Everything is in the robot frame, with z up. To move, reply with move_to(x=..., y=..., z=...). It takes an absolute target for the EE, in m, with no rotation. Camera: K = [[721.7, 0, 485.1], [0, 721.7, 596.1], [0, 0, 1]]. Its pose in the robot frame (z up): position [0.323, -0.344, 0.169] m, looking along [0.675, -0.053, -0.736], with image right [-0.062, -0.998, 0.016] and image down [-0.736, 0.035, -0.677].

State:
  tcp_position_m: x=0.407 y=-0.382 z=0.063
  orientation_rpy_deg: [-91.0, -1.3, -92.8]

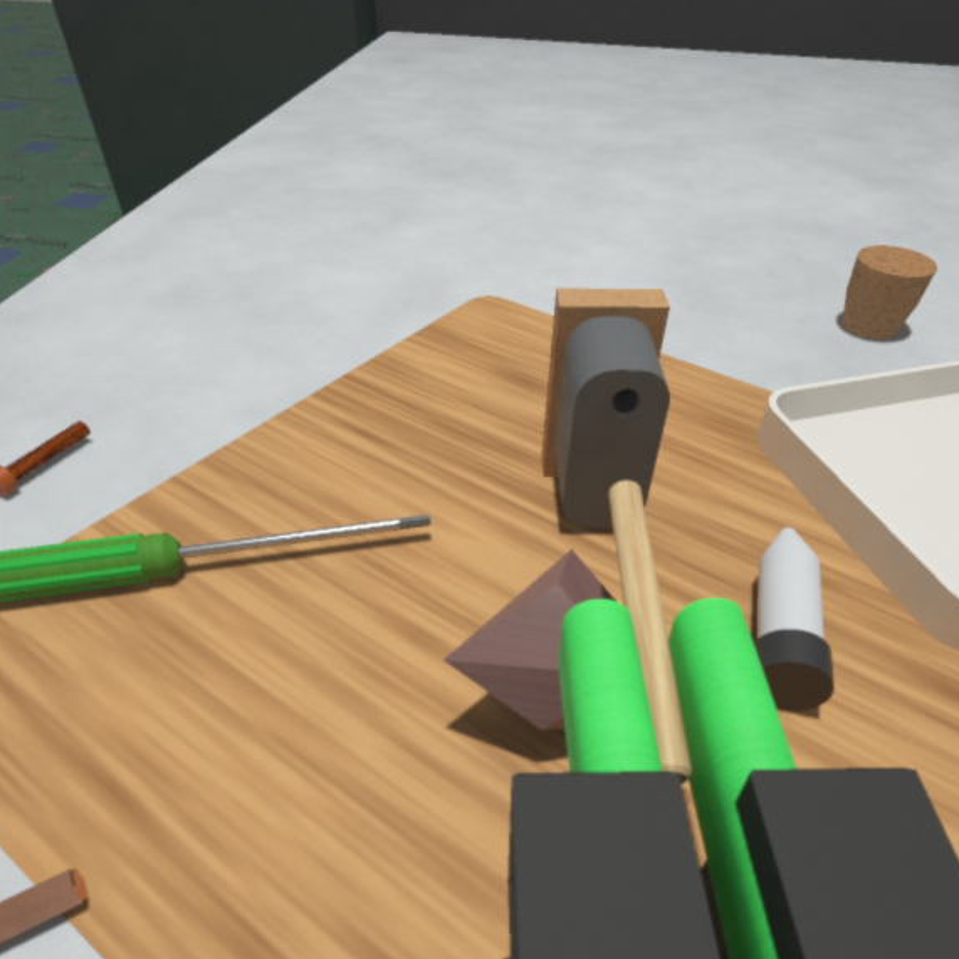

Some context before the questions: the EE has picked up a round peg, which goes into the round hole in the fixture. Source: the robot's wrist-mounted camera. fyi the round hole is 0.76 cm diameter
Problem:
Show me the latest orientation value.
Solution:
[-91.0, -1.3, -92.8]
